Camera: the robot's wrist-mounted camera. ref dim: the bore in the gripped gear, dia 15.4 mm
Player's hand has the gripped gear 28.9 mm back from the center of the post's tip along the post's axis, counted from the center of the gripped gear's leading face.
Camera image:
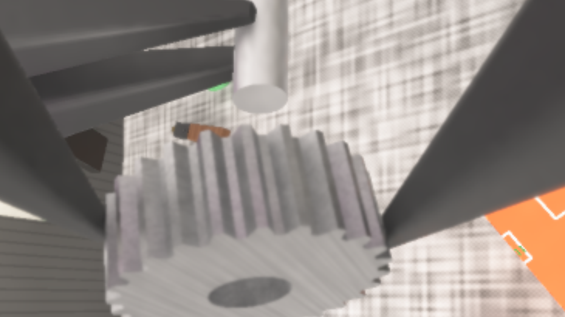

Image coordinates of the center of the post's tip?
(260, 99)
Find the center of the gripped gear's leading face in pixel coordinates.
(237, 209)
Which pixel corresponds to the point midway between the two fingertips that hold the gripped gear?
(241, 236)
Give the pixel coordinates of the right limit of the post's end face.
(287, 100)
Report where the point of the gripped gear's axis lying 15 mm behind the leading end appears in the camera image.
(248, 281)
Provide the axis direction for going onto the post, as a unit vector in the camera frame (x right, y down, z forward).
[0.03, -0.98, 0.21]
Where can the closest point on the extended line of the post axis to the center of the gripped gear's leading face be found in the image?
(257, 224)
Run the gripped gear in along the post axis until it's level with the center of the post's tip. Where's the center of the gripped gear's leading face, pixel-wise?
(241, 75)
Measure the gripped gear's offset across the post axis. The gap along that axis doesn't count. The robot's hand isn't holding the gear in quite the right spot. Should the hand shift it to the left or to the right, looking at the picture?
It should shift it to the right.
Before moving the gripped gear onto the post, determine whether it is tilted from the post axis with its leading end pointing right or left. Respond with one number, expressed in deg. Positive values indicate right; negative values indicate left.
-9
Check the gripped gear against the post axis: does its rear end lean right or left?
Right
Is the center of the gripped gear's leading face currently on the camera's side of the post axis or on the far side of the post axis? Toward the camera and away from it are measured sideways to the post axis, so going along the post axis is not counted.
Camera's side
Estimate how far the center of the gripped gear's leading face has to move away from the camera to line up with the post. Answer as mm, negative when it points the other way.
8.9
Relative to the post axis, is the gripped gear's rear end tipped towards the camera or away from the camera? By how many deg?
Towards, 10°
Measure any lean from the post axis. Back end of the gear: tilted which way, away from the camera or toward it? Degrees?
Toward the camera, 10°
